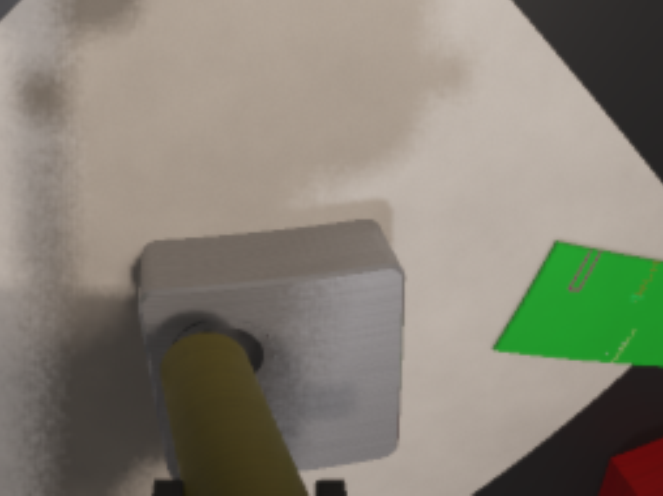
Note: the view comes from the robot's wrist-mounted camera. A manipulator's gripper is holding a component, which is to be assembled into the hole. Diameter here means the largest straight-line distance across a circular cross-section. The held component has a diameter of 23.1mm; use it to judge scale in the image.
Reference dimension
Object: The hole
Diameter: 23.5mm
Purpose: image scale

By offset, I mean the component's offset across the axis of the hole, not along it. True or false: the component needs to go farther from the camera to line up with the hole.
True
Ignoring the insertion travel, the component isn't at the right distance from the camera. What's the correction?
Move it farther from the camera.
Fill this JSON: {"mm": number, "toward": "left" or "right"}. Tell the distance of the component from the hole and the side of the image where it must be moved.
{"mm": 5.0, "toward": "right"}
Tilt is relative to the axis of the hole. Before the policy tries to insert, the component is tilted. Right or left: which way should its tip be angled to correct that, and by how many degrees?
Right, 6.5 degrees
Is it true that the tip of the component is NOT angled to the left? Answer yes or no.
no
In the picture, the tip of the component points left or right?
left
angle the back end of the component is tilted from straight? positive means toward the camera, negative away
+9.5°
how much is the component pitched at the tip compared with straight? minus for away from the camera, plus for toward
-9.5°
